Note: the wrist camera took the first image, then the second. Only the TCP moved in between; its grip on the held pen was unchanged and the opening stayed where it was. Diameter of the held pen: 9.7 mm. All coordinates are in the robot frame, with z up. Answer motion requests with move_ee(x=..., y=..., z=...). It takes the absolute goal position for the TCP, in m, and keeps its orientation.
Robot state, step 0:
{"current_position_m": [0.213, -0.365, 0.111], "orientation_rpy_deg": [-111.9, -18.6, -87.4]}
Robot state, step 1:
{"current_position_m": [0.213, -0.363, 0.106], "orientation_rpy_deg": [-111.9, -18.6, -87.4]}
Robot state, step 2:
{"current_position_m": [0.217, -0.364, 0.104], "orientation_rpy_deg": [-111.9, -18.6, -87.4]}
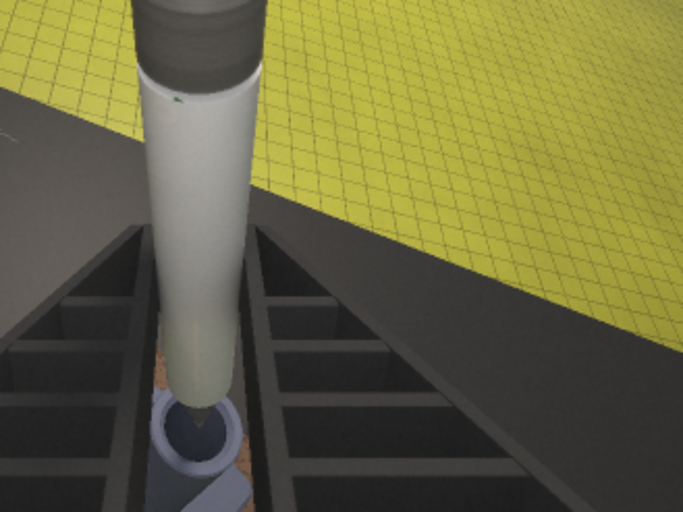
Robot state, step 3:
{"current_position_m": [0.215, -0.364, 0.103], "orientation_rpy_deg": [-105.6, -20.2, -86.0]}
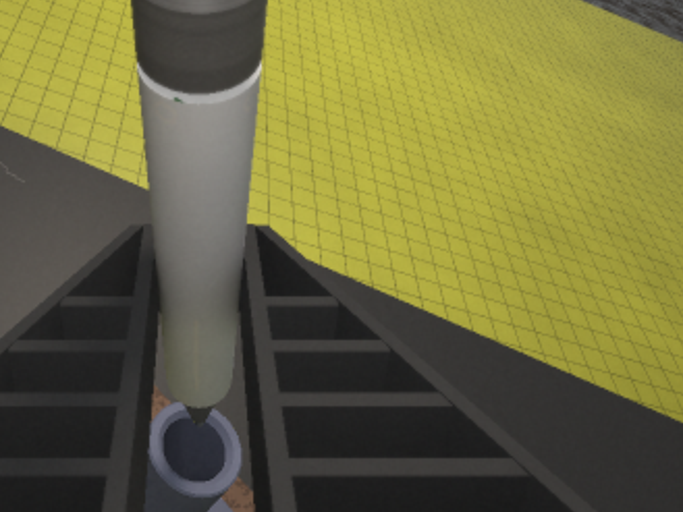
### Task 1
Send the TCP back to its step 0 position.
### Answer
move_ee(x=0.213, y=-0.365, z=0.111)
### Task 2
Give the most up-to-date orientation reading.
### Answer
[-105.6, -20.2, -86.0]
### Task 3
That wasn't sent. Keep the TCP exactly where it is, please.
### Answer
move_ee(x=0.215, y=-0.364, z=0.103)
